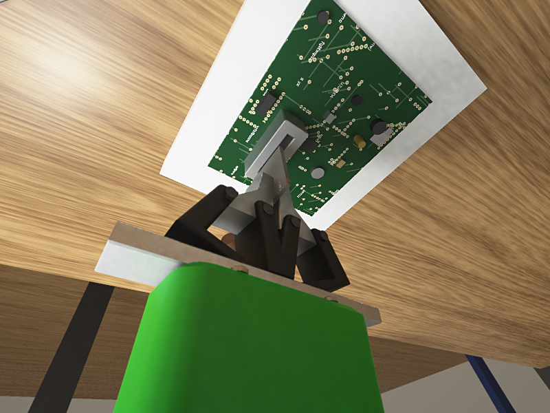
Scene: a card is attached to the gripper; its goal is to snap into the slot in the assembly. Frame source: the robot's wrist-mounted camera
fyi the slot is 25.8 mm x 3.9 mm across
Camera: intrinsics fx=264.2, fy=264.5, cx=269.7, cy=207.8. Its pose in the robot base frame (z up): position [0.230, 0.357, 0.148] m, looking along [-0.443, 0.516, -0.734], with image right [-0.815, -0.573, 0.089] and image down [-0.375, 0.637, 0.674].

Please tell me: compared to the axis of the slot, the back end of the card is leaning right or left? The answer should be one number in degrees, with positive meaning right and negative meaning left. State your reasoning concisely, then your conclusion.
Leading end at [266, 165]
10 mm back along its center line: [267, 176]
If it were straight, that would be at [268, 177]
The difference has a component of 0.3 px left
At about 2.12 px/mm, that's 0.3 / 2.12 = 0.1 mm
Its back end leans asin(0.1 / 10) = 1° that way, so its leading end points right
=> -1
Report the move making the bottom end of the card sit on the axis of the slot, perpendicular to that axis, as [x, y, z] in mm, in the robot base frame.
[-2.8, -4.4, 0.0]
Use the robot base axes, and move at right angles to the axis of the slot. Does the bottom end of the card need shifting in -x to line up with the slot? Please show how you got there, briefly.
Move right ≈ 5.1 mm, along [-0.73, -0.69, 0.00]
Move away from the camera ≈ -1.3 mm, along [-0.69, 0.73, 0.00]
x: 5.1 × -0.73 + -1.3 × -0.69 = -2.8 mm
=> yes
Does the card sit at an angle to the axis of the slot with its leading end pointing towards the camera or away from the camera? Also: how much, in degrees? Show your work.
If it were straight, the card would be seen about 34° from end-on
It's seen about 30° from end-on
Its back end leans 34 - 30 = 4° towards the camera, so its leading end points away from the camera
=> away, 4°
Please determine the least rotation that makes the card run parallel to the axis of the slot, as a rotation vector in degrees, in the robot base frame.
[-2, -3, 0]
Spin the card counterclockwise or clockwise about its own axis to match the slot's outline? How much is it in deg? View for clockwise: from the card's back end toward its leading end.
0°
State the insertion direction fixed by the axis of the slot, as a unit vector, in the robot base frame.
[0.00, 0.00, -1.00]
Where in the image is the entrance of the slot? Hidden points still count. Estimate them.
[275, 156]
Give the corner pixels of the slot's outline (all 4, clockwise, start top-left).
[287, 134], [294, 138], [264, 175], [258, 172]
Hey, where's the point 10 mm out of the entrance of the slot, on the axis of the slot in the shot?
[277, 167]
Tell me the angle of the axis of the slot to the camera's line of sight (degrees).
32°
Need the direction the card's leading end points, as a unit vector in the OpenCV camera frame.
[-0.07, -0.63, 0.77]
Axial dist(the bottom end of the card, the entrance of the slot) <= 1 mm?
no
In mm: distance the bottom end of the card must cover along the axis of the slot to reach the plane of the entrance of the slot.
4.7 mm
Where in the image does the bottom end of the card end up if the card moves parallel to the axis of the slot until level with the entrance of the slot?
[265, 160]
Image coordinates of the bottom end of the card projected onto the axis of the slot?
[276, 161]
